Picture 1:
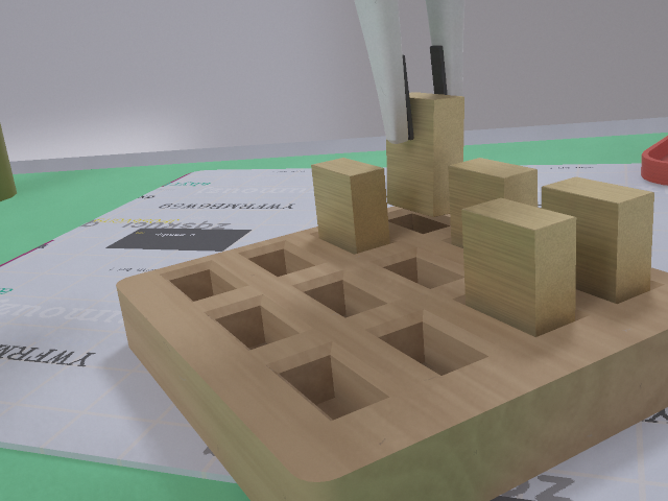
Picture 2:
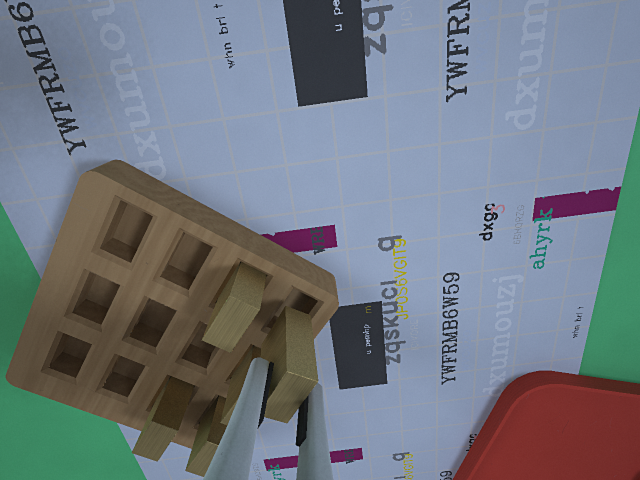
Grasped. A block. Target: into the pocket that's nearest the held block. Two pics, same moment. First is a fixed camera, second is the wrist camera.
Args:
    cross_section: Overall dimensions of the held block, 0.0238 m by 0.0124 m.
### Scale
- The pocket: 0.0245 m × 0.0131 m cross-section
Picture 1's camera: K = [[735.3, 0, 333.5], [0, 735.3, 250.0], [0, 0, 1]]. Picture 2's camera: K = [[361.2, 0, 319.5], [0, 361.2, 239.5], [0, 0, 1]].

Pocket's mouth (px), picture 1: (417, 219)
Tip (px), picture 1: (423, 207)
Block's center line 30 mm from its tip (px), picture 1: (424, 116)
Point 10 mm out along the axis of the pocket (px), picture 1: (416, 190)
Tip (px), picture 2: (285, 329)
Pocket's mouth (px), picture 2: (291, 316)
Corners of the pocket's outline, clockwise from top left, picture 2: (293, 290), (318, 303), (290, 340), (265, 329)
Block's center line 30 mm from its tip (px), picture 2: (286, 384)
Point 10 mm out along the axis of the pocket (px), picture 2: (291, 330)
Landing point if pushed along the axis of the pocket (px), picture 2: (286, 322)
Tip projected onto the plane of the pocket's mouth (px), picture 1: (424, 221)
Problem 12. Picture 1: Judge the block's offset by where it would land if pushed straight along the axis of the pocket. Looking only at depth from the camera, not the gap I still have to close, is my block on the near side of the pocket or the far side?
It's on the near side.
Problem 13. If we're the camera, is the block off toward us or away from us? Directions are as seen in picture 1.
toward us
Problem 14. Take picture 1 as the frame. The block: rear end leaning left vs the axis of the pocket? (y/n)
No
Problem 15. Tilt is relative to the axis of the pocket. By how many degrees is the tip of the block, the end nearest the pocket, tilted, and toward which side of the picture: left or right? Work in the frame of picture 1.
3° to the left
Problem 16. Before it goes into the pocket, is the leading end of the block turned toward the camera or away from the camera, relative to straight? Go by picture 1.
toward
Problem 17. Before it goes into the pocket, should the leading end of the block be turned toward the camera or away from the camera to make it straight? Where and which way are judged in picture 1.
away
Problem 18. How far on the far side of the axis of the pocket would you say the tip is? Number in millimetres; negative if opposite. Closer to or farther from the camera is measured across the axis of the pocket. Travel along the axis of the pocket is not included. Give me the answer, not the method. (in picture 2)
3.7
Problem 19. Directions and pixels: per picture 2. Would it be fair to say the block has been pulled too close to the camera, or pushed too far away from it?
pushed
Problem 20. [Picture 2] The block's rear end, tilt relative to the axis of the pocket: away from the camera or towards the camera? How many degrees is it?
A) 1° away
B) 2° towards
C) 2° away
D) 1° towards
C
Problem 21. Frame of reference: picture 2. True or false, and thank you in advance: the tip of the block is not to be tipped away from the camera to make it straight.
False
